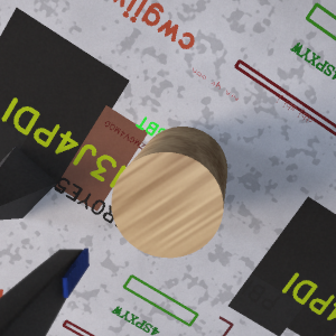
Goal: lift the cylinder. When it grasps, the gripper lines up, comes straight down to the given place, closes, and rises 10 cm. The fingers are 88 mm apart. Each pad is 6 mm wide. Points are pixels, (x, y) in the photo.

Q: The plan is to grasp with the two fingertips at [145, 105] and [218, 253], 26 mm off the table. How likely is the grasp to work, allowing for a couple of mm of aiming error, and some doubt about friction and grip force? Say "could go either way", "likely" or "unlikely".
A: likely
